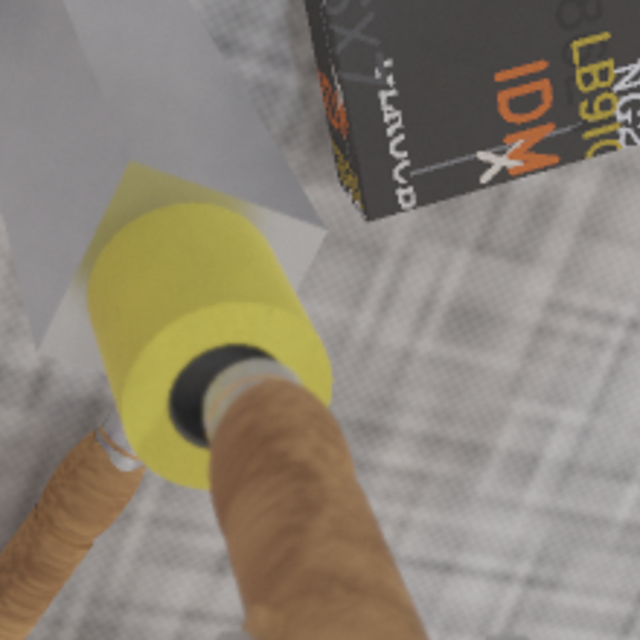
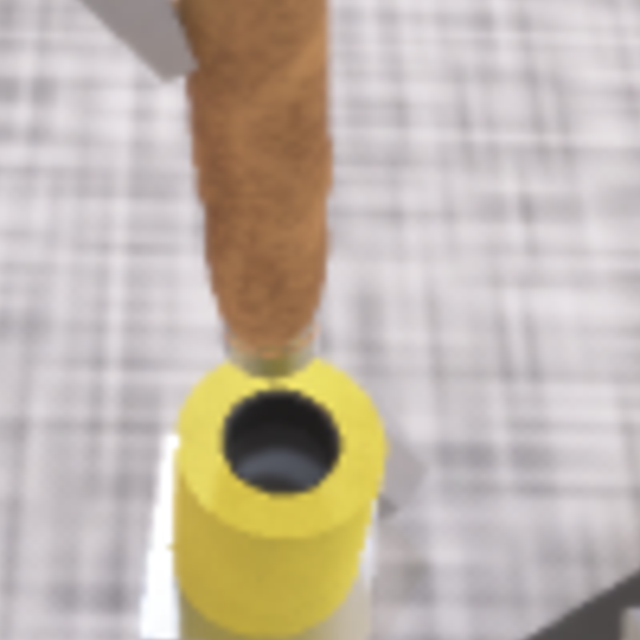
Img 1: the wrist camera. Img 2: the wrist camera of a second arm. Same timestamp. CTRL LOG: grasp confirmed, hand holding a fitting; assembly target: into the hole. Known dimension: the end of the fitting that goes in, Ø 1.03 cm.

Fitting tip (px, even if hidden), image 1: (254, 405)
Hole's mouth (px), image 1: (228, 397)
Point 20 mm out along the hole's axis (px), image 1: (273, 505)
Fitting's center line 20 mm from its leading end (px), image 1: (289, 503)
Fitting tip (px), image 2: (271, 340)
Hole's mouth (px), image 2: (280, 440)
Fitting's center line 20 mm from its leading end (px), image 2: (265, 212)
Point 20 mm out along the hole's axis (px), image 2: (297, 337)
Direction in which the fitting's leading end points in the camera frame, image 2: [0.05, 0.70, 0.71]
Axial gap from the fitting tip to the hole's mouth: 11 mm
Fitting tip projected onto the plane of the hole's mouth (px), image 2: (263, 396)
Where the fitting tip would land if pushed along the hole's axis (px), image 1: (230, 350)
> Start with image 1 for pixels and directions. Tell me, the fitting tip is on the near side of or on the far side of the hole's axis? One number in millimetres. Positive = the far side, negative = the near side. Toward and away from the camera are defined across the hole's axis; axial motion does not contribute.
-5
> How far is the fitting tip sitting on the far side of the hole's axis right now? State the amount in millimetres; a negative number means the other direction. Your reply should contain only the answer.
-5
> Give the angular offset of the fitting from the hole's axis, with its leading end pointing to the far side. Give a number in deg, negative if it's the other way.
7.2
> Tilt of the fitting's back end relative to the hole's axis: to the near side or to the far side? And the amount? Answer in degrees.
Near side, 7.2°
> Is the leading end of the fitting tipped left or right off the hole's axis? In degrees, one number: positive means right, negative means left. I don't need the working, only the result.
1.9
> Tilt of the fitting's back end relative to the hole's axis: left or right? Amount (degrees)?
Left, 1.9°
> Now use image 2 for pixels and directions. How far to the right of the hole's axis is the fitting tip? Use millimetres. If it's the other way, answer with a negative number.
-3
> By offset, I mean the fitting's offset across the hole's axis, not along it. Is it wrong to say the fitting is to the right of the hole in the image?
Yes
